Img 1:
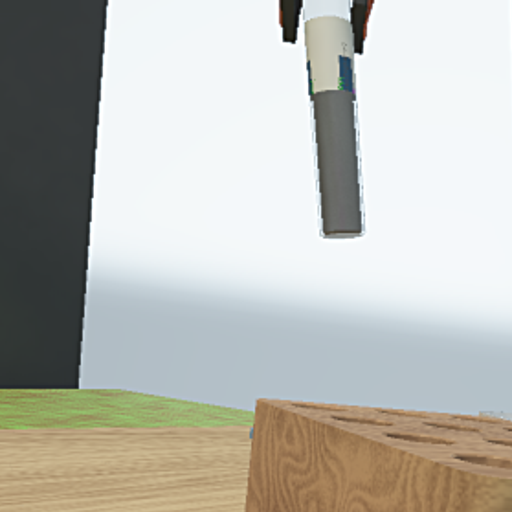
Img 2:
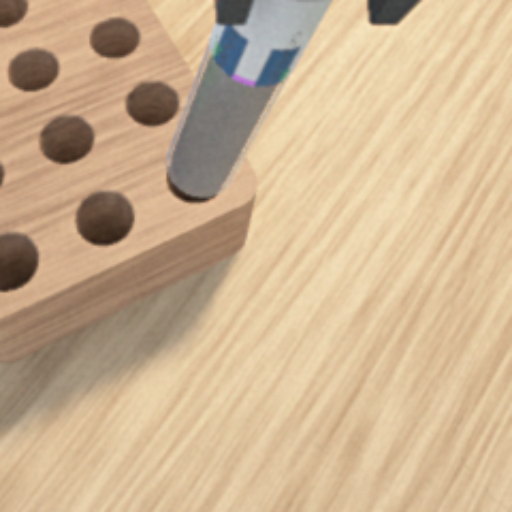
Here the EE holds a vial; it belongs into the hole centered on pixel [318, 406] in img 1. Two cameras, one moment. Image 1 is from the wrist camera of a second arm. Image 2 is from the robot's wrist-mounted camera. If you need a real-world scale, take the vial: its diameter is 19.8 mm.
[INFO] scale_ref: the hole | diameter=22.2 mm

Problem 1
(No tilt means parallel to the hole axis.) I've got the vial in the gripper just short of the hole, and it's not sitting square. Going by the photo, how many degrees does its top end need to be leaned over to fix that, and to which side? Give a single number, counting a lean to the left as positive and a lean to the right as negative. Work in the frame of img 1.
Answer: -11°
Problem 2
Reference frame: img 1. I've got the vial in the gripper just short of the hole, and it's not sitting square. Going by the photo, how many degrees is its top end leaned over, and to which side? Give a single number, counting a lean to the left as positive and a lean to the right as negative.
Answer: 11°
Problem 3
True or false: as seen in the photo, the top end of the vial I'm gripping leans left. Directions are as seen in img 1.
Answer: True
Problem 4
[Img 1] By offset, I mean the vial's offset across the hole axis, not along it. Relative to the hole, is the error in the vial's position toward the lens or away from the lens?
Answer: Away from the lens
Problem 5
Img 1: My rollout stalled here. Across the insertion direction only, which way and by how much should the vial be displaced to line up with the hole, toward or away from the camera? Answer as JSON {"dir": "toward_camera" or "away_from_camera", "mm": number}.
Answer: {"dir": "toward_camera", "mm": 33.0}
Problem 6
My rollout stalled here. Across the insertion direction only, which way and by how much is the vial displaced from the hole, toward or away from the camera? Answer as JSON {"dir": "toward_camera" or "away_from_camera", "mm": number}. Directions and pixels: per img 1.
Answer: {"dir": "away_from_camera", "mm": 33.0}
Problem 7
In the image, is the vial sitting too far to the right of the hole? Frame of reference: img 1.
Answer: Yes
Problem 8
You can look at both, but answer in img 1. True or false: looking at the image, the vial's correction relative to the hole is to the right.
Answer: False
